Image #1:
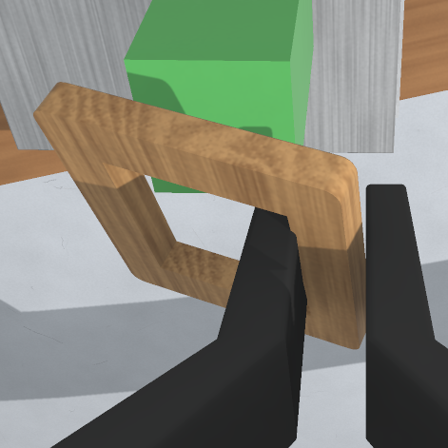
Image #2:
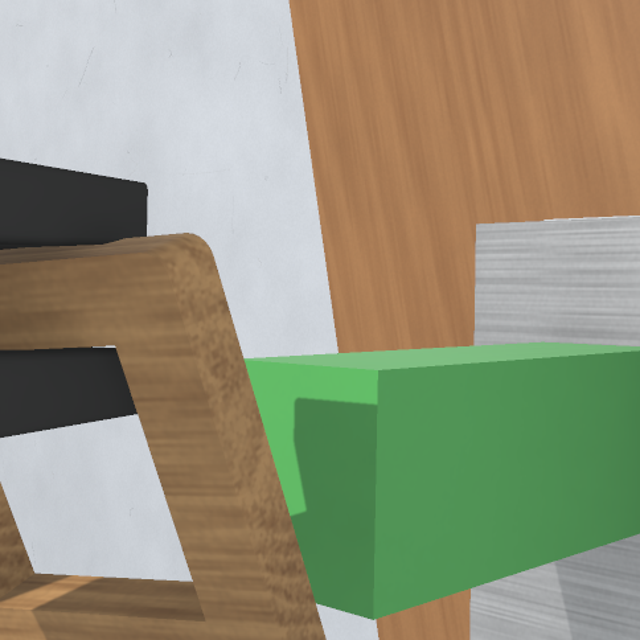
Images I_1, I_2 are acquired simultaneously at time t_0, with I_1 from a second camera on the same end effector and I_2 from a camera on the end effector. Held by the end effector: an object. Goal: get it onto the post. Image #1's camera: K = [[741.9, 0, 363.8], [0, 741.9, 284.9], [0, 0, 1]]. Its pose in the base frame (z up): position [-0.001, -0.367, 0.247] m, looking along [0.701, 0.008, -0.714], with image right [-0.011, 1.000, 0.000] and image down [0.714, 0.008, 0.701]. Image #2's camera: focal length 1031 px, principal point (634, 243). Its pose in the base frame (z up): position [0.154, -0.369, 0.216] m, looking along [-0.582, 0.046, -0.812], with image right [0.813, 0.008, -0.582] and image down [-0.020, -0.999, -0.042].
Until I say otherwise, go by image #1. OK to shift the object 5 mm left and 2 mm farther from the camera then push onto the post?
Not yet. Swing the object's tail end 15° right and 22° closer to the camera, pivoting on its leading end. Then make that move, and guide it straight on.

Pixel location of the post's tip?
(217, 131)

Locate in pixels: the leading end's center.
(232, 215)

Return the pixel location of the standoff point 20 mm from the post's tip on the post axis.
(196, 212)

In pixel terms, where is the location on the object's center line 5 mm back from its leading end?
(215, 245)

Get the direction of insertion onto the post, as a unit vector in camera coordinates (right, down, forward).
[0.00, -0.70, 0.71]

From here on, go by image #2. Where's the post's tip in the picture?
(298, 480)

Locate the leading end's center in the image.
(93, 457)

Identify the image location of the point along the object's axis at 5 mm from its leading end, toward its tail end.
(46, 487)

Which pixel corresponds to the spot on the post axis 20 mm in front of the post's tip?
(105, 513)

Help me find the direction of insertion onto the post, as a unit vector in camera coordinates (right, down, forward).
[0.58, 0.04, 0.81]

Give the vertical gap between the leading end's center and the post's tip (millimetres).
21 mm

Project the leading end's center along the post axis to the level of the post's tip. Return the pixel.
(297, 431)

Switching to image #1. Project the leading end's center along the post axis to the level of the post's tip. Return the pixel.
(249, 129)
